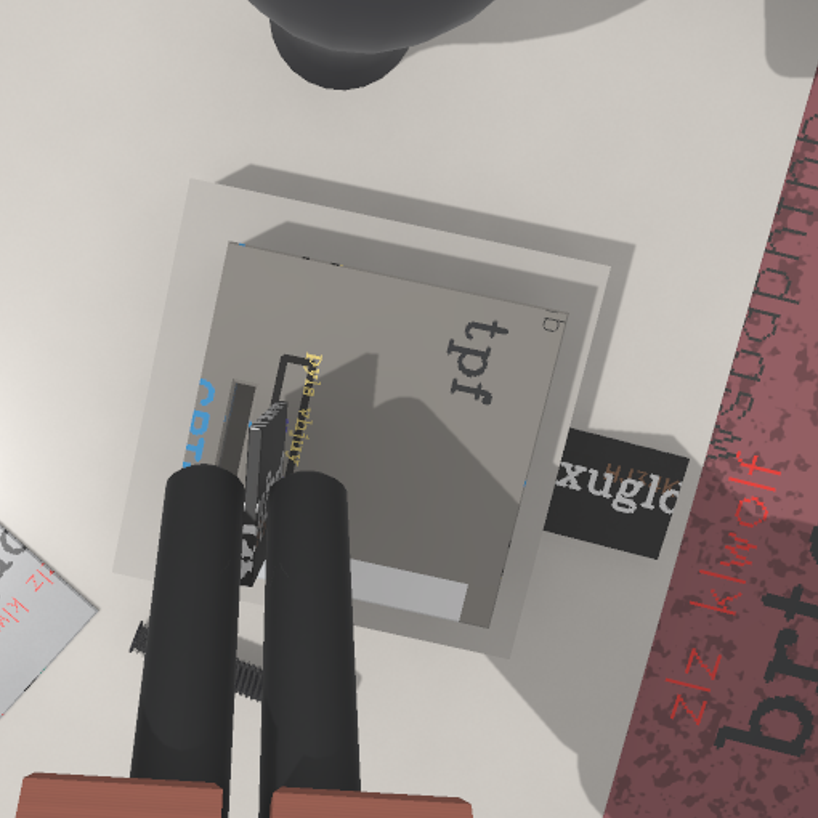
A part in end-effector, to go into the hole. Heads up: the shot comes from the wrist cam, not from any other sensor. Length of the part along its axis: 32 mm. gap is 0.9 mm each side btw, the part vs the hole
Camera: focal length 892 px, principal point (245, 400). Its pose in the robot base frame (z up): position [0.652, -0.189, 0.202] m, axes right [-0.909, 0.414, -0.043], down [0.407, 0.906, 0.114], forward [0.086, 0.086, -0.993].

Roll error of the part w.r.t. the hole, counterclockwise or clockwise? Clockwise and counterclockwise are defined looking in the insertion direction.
Counterclockwise
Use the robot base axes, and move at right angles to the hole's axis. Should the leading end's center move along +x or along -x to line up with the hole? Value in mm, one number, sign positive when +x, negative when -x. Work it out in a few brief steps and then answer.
Move right ≈ -8.6 mm, along [-0.91, 0.41, 0.00]
Move down in the image ≈ -2.0 mm, along [0.41, 0.91, 0.00]
x: -8.6 × -0.91 + -2.0 × 0.41 = 7.0 mm
Answer: 7.0
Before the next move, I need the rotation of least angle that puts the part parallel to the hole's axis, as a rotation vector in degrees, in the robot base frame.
[-2, -6, 0]
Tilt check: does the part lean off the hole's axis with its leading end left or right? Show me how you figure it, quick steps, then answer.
Leading end at (277, 466)
30 mm back along its center line: (252, 505)
If it were straight, that would be at (276, 503)
The difference has a component of 23.6 px left
At about 6.7 px/mm, that's 23.6 / 6.7 = 3.5 mm
Its back end leans asin(3.5 / 30) = 7° that way, so its leading end points right
Answer: Right
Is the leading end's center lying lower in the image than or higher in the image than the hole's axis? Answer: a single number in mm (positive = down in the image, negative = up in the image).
2.0
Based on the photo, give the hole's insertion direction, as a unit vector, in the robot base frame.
[0.00, 0.00, -1.00]
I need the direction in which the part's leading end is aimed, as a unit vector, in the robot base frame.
[-0.11, 0.04, -0.99]
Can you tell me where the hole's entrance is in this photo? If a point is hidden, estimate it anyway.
(231, 452)
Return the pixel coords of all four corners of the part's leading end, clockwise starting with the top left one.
(276, 400), (288, 401), (278, 530), (267, 529)
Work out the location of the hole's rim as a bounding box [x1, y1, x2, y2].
[207, 382, 255, 521]
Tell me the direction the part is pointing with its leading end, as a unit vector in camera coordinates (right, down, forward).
[0.16, -0.12, 0.98]
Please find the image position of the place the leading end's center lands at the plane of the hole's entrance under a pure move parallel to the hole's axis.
(277, 463)
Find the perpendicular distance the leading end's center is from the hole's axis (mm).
8.8
